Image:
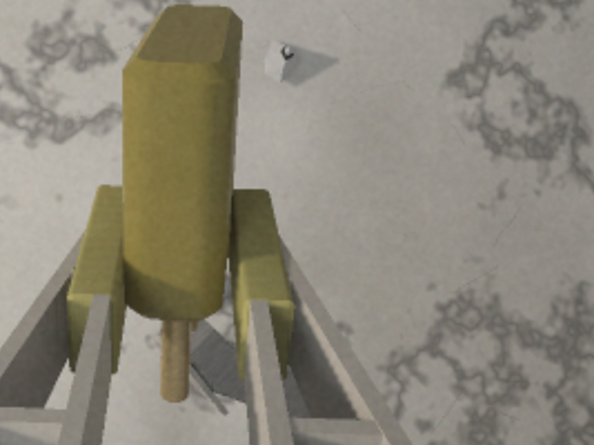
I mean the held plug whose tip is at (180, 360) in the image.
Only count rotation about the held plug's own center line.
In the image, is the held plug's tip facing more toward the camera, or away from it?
Away

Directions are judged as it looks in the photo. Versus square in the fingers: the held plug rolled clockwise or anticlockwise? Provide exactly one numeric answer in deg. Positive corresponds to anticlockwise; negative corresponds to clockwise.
-5
